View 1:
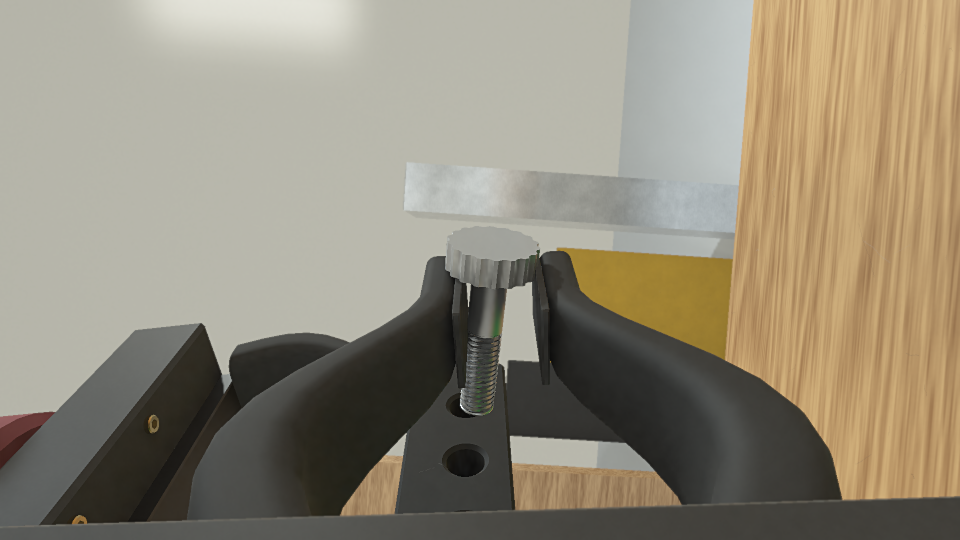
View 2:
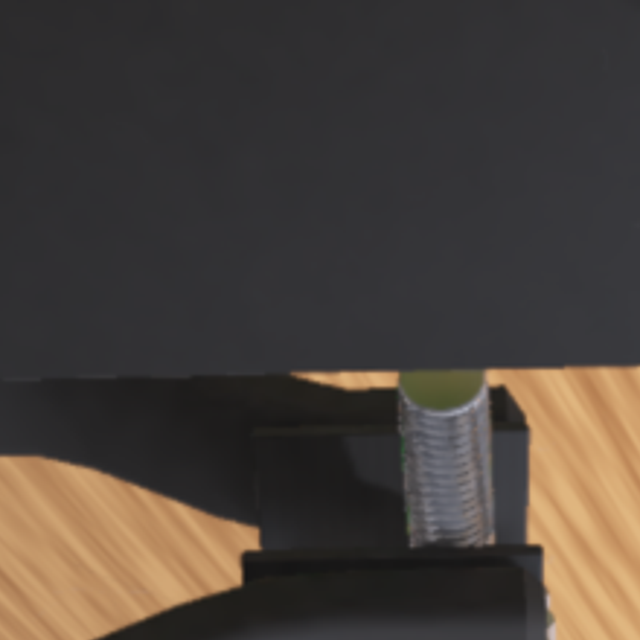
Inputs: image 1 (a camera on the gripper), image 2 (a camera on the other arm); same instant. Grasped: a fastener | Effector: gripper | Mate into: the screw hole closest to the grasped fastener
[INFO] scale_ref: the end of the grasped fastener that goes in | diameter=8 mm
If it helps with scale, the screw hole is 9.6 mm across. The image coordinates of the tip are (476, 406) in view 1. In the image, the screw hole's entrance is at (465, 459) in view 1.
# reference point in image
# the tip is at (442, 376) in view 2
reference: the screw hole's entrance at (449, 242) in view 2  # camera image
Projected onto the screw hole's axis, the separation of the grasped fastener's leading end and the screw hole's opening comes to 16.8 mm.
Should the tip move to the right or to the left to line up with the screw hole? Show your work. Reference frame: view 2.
Tip at (442, 376), screw hole at (449, 242)
Gap along the axis ≈ 16.8 mm
Pushed straight in, it lands at (439, 219)
Its miss has a component of 10.2 px to the left
Scale that way ≈ 12.55 px/mm
Offset = 10.2 / 12.55 = 0.8 mm
Final answer: Right
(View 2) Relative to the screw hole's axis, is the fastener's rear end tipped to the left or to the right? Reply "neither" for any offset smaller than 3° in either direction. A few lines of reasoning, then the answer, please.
Tip at (442, 376)
20 mm back along its center line: (450, 523)
If it were straight, that would be at (445, 540)
The difference has a component of 5.2 px to the right
At about 10.9 px/mm, that's 5.2 / 10.9 = 0.5 mm
Its rear end leans asin(0.5 / 20) = 1° that way, so its tip points to the left
Final answer: neither
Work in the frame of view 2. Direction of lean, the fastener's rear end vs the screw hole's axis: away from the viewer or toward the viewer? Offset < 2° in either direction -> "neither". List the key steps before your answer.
Tip at (442, 376)
20 mm back along its center line: (450, 523)
If it were straight, that would be at (445, 540)
The difference has a component of 16.5 px away from the viewer
At about 8.35 px/mm, that's 16.5 / 8.35 = 2.0 mm
Its rear end leans asin(2.0 / 20) = 6° that way, so its tip points toward the viewer
Final answer: Away
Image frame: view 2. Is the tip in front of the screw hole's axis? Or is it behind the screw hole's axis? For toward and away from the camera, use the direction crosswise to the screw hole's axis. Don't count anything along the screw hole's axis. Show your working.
View 2: tip at (442, 376), screw hole at (449, 242)
View 1: tip at (476, 406), screw hole at (465, 459)
Let g be the gap along the axis, d the offset away from view 2's camera, and s the offset to the right in view 2
s ≈ -0.8 mm
In view 2 it looks 11.4 mm out along the axis: 0.78 g - 0.62 d = 11.4
In view 1 it looks 2.9 mm across the axis (right is positive): 1.0 d + 0.03 s = 2.9
Solving: g = 16.9 mm, d = 2.9 mm
Final answer: Behind
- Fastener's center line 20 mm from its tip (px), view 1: (484, 330)
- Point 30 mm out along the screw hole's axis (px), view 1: (462, 356)
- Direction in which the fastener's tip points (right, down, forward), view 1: [-0.09, 0.91, 0.41]
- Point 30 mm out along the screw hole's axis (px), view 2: (454, 512)
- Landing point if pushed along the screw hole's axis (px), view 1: (477, 461)
